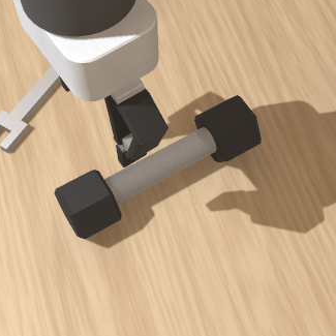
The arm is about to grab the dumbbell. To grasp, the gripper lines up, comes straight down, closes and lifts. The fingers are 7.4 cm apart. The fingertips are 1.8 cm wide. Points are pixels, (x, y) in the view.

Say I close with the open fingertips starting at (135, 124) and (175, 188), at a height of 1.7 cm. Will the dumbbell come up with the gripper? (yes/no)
yes
